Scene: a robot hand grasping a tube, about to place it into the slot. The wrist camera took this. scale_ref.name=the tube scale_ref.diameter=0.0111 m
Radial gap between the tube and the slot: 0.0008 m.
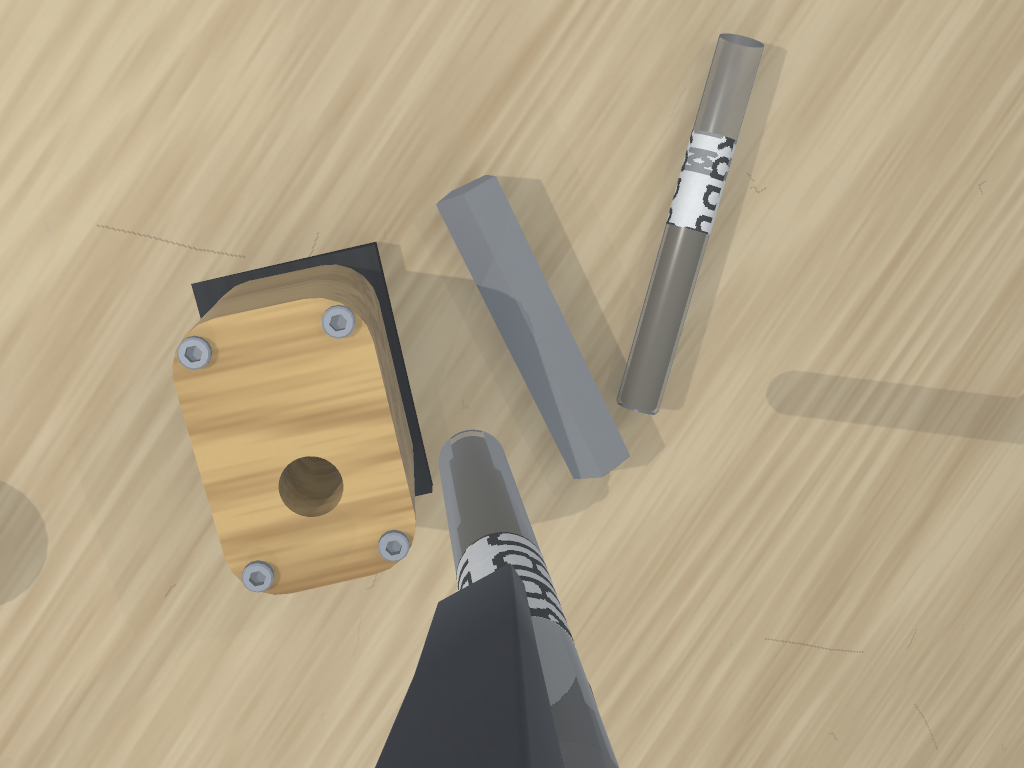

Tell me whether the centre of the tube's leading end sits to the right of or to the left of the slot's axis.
Right
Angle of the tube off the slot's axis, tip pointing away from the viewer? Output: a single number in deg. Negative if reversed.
0
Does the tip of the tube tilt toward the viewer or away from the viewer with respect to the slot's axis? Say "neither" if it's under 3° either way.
neither
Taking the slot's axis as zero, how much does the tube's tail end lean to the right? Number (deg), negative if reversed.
1
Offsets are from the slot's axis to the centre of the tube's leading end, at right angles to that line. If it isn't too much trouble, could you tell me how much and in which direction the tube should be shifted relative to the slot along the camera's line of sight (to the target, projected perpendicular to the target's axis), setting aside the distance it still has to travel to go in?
18.0 mm away from the camera
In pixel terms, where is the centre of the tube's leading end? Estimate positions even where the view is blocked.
(471, 460)
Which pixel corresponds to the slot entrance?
(311, 486)
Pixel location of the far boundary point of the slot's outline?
(310, 516)
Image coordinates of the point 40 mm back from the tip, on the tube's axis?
(496, 553)
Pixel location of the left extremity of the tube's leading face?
(441, 459)
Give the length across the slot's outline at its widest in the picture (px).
65 px
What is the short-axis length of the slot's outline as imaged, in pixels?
60 px
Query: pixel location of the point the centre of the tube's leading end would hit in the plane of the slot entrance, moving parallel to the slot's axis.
(460, 405)
